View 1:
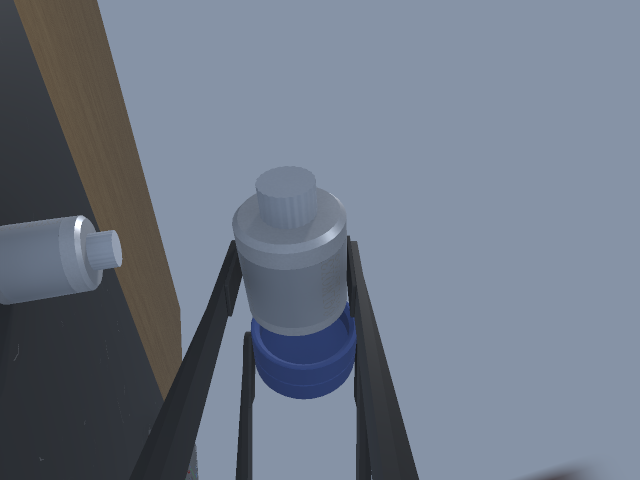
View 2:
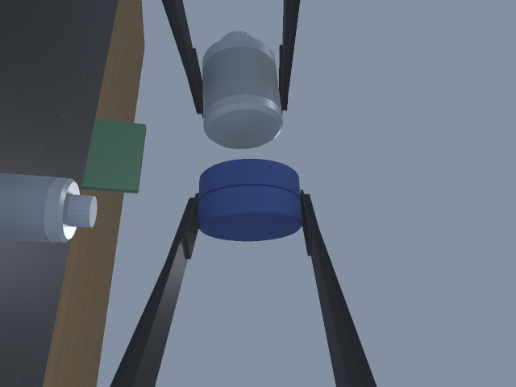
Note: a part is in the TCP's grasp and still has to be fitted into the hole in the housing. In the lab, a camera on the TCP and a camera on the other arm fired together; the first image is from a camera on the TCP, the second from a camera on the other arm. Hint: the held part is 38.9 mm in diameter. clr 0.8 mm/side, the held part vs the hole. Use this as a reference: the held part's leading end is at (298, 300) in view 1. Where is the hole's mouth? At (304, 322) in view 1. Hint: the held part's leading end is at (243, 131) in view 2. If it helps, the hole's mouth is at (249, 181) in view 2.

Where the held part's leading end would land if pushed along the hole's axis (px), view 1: (299, 336)
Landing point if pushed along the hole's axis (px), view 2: (244, 174)
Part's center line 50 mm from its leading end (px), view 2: (238, 52)
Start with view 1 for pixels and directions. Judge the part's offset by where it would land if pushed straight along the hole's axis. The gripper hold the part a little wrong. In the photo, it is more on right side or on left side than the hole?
Left side
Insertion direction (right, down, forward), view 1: [-0.01, 0.76, 0.64]
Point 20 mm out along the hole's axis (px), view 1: (303, 292)
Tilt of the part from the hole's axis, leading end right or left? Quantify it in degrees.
Right, 3.1°
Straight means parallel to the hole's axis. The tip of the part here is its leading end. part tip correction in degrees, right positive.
-3.1
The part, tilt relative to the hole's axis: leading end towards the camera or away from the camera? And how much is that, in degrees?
Towards, 1.1°
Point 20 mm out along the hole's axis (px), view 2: (248, 144)
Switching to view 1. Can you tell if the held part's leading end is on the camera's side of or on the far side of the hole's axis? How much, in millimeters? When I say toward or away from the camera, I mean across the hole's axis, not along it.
Camera's side, 7.6 mm
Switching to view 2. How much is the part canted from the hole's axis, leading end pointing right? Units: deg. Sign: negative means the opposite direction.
+3.1
